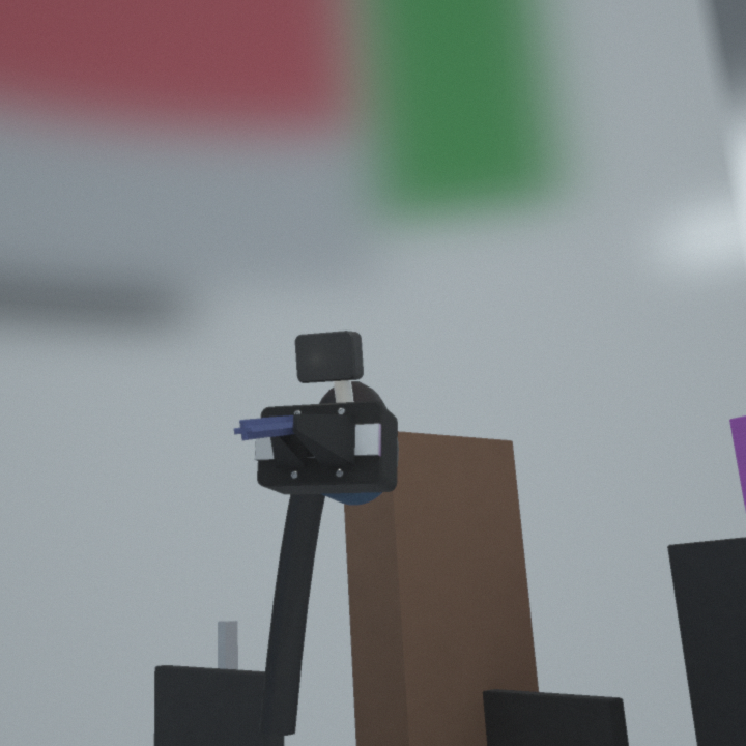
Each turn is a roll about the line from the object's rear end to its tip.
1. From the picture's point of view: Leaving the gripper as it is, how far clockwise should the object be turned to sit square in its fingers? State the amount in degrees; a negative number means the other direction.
5.2
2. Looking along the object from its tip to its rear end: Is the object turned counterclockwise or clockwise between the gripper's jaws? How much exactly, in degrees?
5.2 degrees counterclockwise
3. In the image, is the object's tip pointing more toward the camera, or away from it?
Toward
